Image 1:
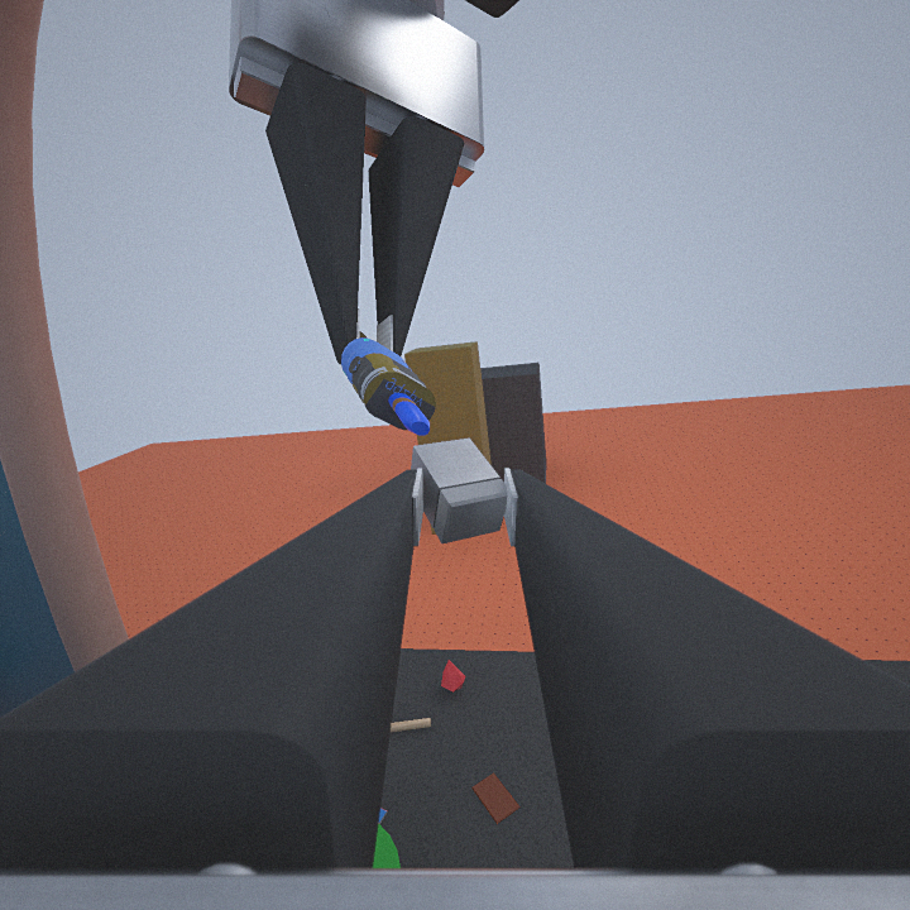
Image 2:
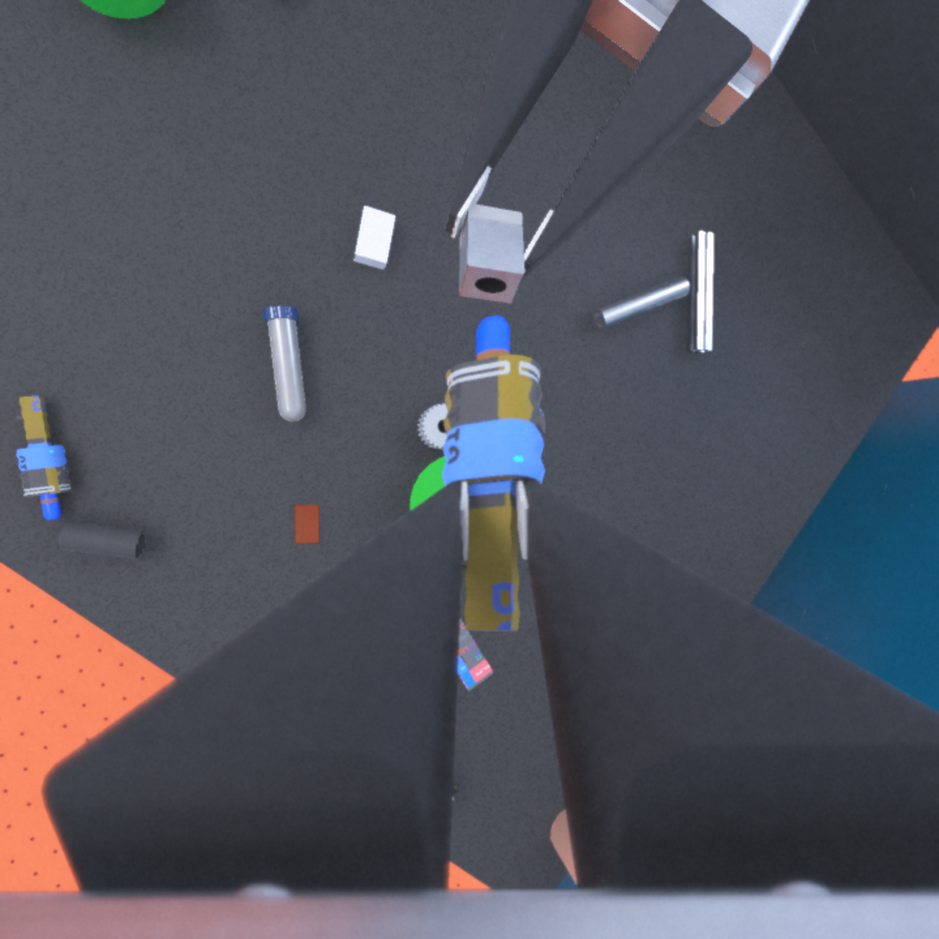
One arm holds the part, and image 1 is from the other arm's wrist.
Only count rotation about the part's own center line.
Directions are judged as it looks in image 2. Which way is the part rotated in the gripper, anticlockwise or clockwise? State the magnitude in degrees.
anticlockwise, 20 deg

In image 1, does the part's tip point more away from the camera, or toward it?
toward

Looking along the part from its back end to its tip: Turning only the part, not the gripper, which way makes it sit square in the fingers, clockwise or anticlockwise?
clockwise
